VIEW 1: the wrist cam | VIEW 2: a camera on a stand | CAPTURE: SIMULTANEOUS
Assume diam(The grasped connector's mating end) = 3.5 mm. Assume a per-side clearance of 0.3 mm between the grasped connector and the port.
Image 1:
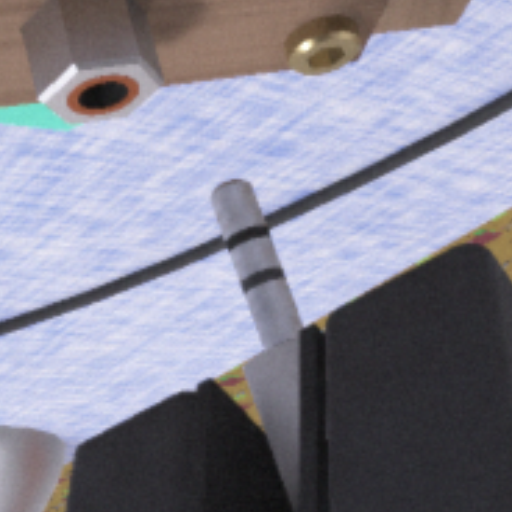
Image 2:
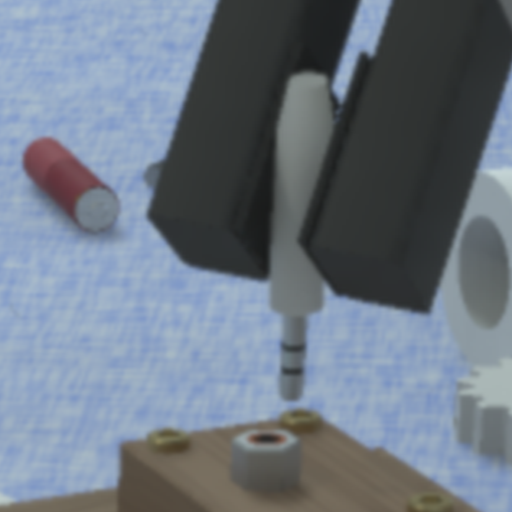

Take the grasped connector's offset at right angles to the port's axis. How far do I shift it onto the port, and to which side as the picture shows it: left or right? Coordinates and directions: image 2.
3 mm to the left
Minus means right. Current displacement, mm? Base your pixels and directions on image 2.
-3 mm
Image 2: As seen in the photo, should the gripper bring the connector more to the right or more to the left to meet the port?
It should bring it more to the left.
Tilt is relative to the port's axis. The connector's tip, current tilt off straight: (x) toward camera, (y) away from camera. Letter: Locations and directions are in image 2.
y
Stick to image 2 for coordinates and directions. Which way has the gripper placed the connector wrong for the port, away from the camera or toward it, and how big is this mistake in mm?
Toward the camera, 7 mm.
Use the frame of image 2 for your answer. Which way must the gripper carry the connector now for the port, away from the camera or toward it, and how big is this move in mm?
Away from the camera, 7 mm.
